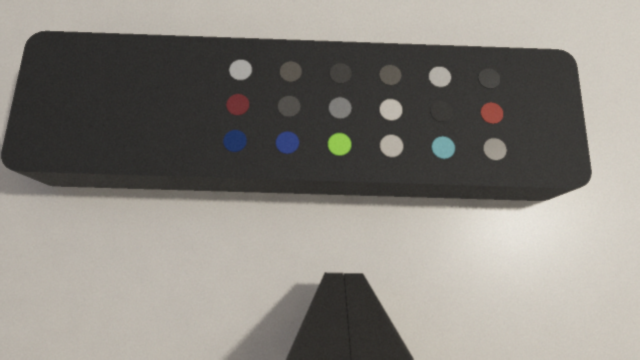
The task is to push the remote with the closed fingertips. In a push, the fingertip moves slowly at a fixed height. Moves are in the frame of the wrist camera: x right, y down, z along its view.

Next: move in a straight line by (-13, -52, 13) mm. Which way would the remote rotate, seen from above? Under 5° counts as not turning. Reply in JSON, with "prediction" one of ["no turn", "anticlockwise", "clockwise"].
{"prediction": "no turn"}
